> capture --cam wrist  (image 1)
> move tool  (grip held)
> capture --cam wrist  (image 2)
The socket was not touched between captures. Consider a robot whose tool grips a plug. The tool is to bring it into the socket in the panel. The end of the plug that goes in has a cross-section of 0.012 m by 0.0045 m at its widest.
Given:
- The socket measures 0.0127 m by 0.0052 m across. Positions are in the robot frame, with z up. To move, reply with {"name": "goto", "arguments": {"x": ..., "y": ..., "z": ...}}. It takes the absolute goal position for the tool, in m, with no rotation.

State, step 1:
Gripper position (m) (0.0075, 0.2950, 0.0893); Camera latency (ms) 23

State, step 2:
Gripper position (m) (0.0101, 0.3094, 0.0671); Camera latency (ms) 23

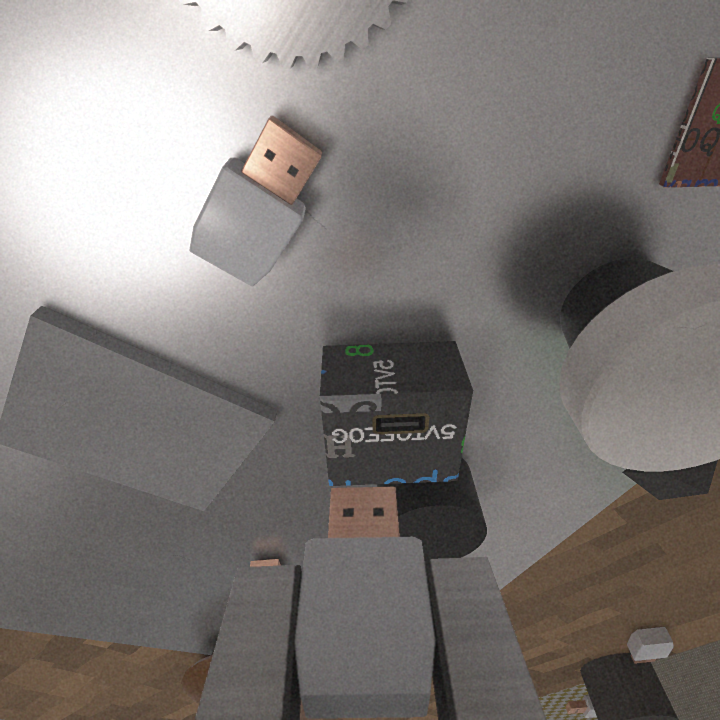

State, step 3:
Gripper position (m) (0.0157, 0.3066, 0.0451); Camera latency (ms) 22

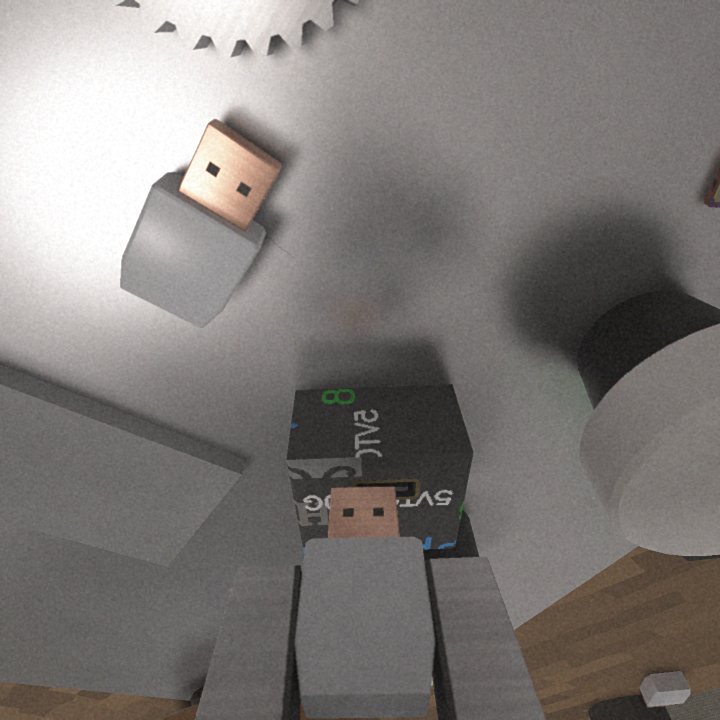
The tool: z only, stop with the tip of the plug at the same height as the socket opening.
{"name": "goto", "arguments": {"x": 0.0157, "y": 0.3066, "z": 0.0383}}
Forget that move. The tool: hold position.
{"name": "goto", "arguments": {"x": 0.0157, "y": 0.3066, "z": 0.0451}}
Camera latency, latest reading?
22 ms
